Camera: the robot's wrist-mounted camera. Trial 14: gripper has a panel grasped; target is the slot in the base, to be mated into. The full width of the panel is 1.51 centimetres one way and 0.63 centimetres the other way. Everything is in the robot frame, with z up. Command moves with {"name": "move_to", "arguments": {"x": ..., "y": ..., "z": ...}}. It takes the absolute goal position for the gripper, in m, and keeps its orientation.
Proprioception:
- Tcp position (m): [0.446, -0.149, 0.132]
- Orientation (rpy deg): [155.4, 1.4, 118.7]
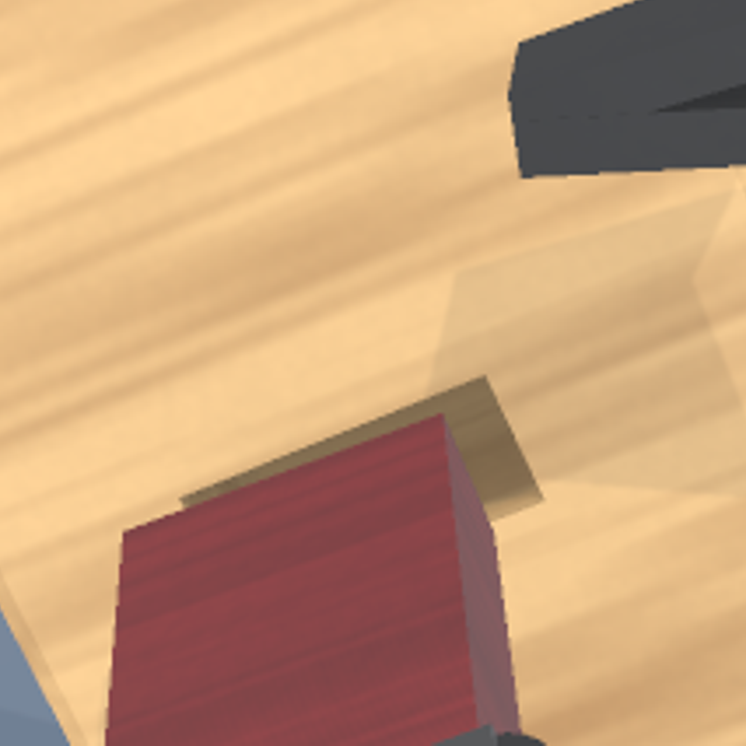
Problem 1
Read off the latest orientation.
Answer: [155.4, 1.4, 118.7]
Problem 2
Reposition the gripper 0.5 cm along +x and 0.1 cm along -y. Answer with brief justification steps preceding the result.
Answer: Now at [0.446, -0.149, 0.132]
Move by [0.005, -0.001, 0.000]
x: 0.446 + 0.005 = 0.451
y: -0.149 - 0.001 = -0.150
z: 0.132 + 0.000 = 0.132
Answer: {"name": "move_to", "arguments": {"x": 0.451, "y": -0.150, "z": 0.132}}
